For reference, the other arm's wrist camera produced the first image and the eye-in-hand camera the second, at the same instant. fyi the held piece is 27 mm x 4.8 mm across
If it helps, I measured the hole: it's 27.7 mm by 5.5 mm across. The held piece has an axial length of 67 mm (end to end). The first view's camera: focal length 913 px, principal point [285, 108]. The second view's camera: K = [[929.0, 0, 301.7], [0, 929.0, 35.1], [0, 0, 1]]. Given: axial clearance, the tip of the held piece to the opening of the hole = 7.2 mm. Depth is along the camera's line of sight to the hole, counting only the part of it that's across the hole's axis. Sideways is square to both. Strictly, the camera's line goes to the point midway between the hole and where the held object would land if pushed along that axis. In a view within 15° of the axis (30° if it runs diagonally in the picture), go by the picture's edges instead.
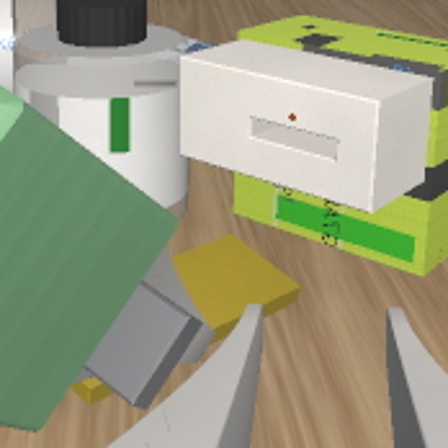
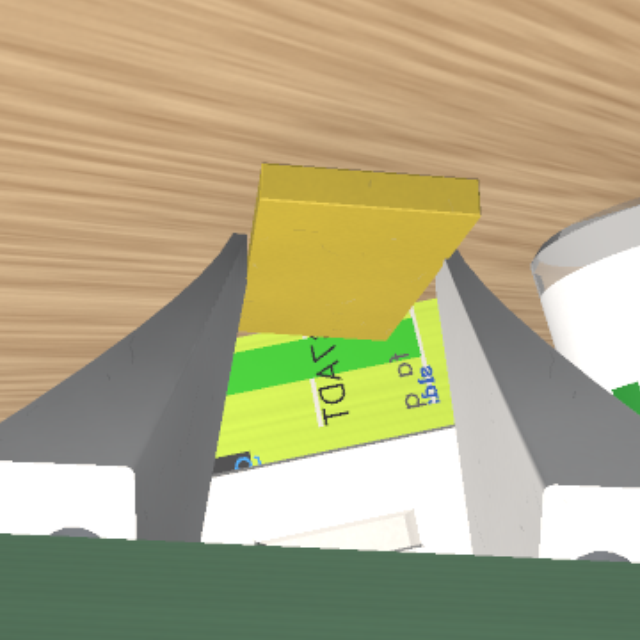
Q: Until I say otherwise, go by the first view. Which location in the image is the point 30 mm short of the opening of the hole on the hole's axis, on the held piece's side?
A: [219, 169]
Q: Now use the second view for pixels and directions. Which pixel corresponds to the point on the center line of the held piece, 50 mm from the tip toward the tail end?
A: [351, 233]
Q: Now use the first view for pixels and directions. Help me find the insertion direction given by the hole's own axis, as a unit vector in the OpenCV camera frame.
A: [0.58, -0.22, 0.79]
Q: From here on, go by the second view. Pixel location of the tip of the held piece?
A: [312, 322]
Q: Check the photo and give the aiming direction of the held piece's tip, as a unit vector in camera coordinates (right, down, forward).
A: [-0.10, 0.51, 0.85]
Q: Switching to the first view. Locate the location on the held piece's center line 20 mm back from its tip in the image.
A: [209, 290]
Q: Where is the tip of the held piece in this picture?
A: [263, 266]
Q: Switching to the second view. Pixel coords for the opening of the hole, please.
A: [338, 542]
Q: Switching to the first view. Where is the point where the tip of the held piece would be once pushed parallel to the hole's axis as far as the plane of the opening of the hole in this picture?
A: [279, 256]
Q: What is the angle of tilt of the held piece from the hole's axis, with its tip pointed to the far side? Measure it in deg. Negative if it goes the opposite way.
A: -6
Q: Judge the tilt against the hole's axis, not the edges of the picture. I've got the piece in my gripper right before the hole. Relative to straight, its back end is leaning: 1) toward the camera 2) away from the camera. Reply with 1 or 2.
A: 2
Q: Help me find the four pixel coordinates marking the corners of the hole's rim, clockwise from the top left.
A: [250, 117], [336, 140], [335, 160], [250, 136]
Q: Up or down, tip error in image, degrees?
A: Down 5°
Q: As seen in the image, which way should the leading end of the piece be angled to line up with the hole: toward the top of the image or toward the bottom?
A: top
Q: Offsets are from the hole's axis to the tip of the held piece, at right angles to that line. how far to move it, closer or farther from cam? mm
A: closer, 23.1 mm
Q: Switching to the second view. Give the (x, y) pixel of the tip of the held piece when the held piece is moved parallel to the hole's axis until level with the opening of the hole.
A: [313, 331]
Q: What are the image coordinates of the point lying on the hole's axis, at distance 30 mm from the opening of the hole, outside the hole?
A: [339, 538]
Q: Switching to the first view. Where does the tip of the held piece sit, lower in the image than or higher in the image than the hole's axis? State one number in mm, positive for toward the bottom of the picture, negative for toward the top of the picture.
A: 26.9
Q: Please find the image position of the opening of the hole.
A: [291, 138]
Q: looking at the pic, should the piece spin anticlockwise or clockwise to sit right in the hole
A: anticlockwise
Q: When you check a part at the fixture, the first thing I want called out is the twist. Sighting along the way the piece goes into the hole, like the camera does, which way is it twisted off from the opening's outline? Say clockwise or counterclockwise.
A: clockwise
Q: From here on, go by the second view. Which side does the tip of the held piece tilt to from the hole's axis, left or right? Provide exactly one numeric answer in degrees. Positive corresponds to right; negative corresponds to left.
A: -7
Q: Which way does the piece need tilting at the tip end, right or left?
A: Right
